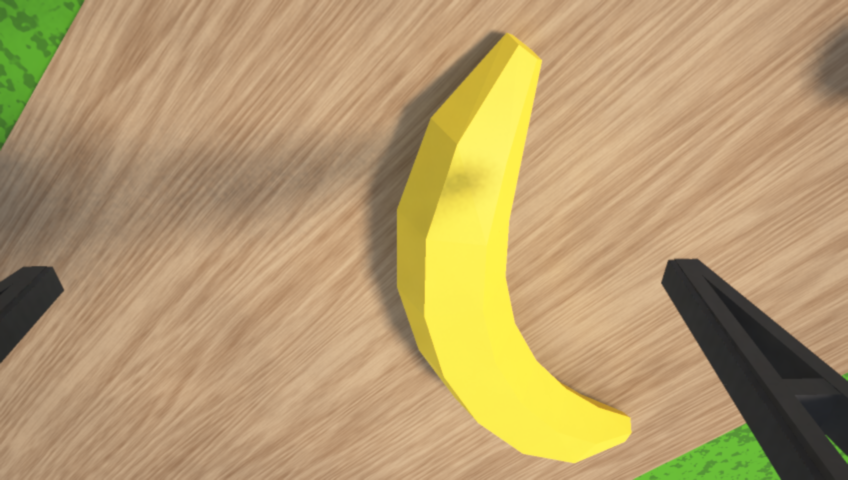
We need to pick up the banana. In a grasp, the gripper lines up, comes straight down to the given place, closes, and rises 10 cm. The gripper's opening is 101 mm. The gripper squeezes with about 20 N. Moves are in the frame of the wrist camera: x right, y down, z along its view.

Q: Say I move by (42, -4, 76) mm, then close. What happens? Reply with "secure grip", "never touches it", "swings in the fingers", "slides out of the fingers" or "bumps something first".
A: secure grip
